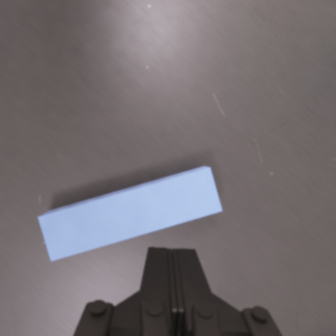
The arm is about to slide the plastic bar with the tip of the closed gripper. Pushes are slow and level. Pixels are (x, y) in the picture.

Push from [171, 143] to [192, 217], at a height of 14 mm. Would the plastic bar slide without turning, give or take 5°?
No
